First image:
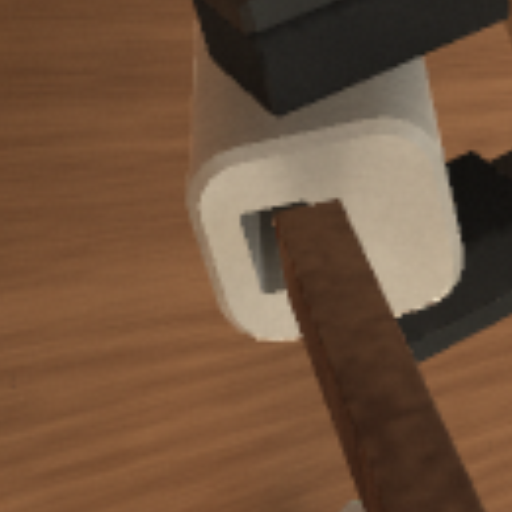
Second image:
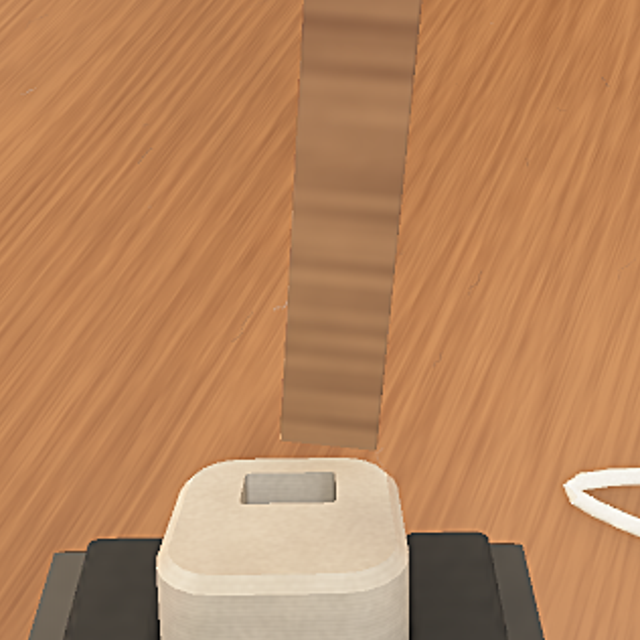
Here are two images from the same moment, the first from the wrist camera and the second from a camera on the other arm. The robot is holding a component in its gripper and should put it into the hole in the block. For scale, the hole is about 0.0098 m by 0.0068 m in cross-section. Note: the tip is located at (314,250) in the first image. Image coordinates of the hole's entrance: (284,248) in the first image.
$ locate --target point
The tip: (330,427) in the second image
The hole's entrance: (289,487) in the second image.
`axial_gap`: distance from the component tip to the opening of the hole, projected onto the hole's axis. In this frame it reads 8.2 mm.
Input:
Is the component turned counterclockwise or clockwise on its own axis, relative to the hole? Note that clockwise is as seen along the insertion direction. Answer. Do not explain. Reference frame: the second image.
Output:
Clockwise

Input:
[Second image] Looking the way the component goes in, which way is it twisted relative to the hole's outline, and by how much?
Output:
Clockwise, 5°

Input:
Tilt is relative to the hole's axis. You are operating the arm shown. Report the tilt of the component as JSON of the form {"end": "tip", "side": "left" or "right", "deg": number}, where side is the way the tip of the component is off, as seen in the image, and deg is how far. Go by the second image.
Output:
{"end": "tip", "side": "left", "deg": 5}

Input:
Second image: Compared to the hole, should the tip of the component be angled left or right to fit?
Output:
Right.

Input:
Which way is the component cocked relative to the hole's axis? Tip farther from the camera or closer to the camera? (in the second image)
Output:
Farther

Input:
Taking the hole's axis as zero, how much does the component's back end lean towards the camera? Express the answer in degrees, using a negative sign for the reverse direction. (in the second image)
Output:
10

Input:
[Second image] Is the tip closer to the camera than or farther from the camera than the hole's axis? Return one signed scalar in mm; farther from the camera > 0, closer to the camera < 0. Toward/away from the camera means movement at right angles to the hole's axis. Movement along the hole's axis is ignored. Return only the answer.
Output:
-3.8

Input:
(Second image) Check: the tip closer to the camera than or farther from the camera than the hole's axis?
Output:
Closer
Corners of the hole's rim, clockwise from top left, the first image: (237,214), (307,199), (330,280), (262,295)
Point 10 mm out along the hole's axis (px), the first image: (287,309)
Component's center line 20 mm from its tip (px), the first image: (359,360)
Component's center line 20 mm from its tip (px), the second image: (345,238)
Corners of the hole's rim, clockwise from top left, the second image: (245,473), (335,471), (336,502), (239,504)
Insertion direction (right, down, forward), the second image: [0.02, 0.98, 0.18]
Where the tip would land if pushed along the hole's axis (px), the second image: (332,503)
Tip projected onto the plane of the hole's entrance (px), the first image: (311,202)
